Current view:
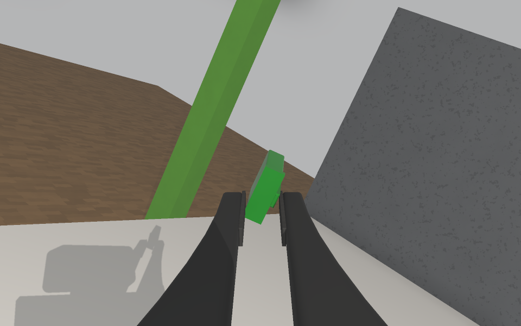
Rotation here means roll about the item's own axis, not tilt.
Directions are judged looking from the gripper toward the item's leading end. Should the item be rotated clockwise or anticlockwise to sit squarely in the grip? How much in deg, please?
anticlockwise, 24°
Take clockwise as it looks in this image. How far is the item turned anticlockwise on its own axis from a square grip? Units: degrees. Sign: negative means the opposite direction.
-24
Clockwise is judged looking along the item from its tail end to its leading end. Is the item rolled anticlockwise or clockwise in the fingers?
clockwise
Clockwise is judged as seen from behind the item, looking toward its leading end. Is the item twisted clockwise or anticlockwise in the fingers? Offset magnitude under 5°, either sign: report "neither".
clockwise
